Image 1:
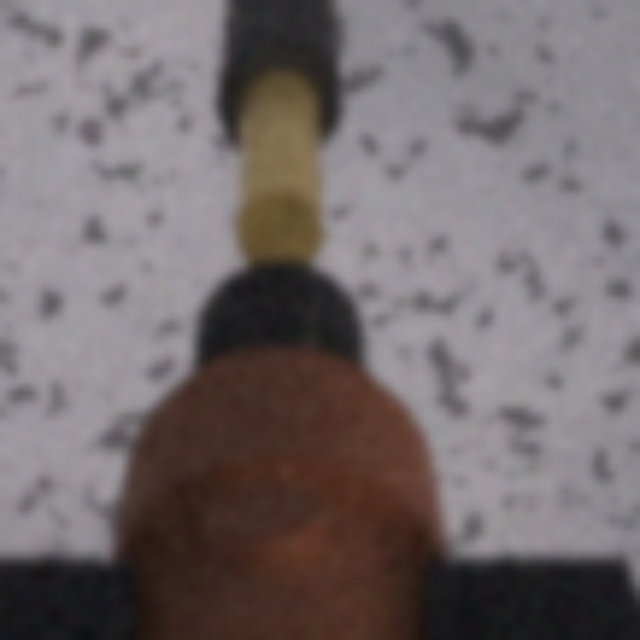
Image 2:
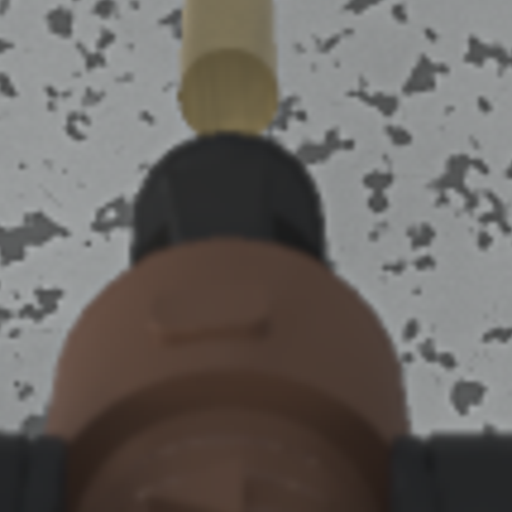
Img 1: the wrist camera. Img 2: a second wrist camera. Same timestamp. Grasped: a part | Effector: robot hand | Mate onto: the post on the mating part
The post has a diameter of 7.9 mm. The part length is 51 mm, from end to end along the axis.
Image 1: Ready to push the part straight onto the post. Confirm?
Yes. It's lined up and straight, so guide it straight on.
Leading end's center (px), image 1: (280, 336)
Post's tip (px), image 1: (280, 233)
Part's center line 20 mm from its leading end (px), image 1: (280, 463)
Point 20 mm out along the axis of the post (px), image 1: (280, 328)
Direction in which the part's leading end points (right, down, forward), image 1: [0.00, -0.21, 0.98]
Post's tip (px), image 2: (228, 96)
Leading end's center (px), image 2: (228, 218)
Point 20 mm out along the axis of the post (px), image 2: (228, 209)
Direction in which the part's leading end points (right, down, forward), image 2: [0.00, -0.21, 0.98]
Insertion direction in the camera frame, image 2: [0.00, -0.21, 0.98]
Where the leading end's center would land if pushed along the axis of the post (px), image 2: (228, 96)
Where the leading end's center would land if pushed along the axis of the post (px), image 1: (280, 233)
